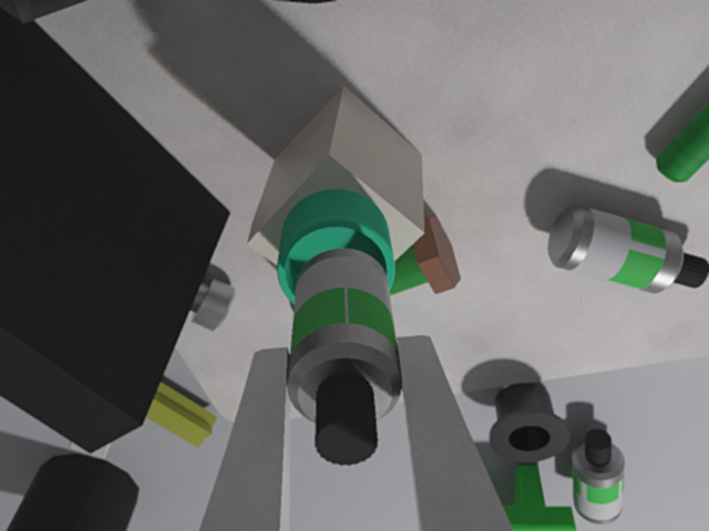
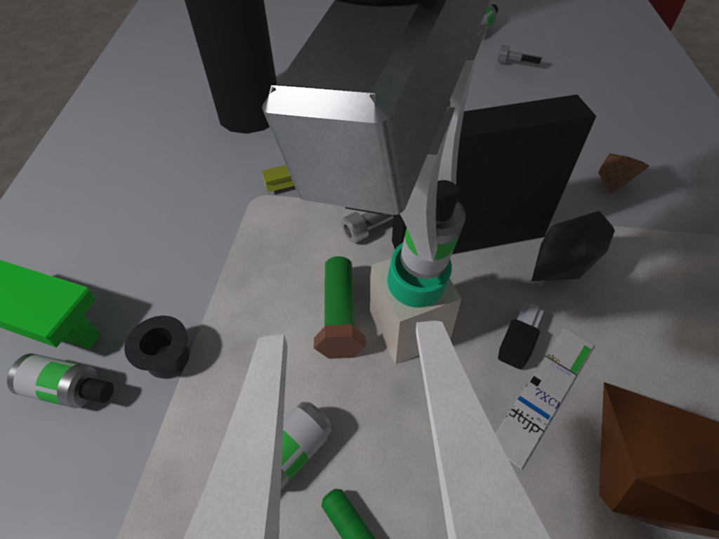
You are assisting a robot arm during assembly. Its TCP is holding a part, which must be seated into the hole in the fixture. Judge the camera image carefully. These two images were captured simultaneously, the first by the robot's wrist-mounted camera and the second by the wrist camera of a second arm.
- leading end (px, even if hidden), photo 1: (342, 283)
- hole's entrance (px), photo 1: (336, 272)
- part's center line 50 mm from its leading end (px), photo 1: (346, 441)
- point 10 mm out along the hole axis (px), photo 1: (336, 294)
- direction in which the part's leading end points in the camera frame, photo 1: [-0.03, -0.52, 0.86]
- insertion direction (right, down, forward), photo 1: [-0.03, -0.52, 0.86]
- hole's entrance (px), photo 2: (421, 264)
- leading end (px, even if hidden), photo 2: (423, 260)
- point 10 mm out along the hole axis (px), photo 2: (424, 253)
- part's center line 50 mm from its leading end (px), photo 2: (445, 191)
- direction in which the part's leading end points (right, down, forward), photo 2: [-0.05, 0.49, 0.87]
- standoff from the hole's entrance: 6 mm
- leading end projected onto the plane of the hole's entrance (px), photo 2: (421, 266)
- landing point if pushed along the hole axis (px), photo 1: (341, 270)
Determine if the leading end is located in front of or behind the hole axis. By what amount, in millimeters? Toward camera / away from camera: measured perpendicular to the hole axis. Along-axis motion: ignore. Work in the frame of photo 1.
in front, 1 mm
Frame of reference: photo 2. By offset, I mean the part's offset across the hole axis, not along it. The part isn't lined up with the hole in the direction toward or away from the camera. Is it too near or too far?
Too near
